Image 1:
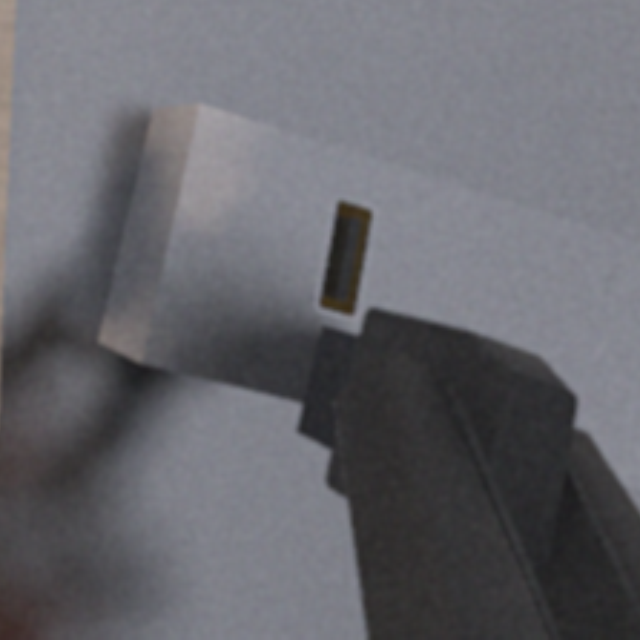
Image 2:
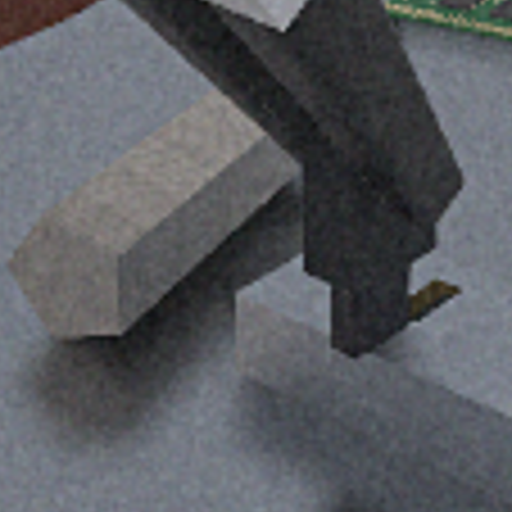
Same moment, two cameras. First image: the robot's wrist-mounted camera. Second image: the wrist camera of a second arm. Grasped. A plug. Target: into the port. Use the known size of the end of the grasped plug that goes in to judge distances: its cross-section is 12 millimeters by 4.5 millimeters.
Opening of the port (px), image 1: (346, 257)
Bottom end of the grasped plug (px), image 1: (325, 383)
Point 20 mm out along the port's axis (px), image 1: (460, 276)
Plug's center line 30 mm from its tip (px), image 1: (495, 452)
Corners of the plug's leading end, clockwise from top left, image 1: (321, 323), (356, 335), (330, 444), (294, 432)
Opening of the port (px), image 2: (426, 300)
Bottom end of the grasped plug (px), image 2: (371, 338)
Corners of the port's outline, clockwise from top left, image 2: (387, 311), (435, 278), (464, 289), (416, 323)
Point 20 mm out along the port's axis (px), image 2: (438, 177)
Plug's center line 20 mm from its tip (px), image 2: (372, 207)
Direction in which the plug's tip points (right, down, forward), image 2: [0.00, 0.85, 0.52]
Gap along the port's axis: 0.4 mm
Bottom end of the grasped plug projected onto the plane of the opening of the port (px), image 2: (371, 340)
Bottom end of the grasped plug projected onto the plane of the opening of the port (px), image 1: (324, 382)

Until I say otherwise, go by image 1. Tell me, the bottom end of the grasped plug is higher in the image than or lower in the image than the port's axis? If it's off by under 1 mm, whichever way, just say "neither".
Lower

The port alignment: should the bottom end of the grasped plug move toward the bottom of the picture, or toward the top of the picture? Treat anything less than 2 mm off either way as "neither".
Up

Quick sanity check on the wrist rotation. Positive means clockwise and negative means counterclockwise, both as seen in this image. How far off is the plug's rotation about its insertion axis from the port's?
3.8°

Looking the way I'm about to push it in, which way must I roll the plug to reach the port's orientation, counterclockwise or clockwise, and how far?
Counterclockwise, 3.8°.

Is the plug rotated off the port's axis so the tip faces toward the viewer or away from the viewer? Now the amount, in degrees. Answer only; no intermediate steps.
Away, 3.8 degrees

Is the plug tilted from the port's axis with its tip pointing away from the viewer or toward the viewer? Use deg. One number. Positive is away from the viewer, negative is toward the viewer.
+3.8

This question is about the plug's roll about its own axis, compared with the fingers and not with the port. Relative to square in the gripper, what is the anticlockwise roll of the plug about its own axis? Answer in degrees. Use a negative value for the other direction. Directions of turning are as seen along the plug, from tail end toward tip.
+2.9
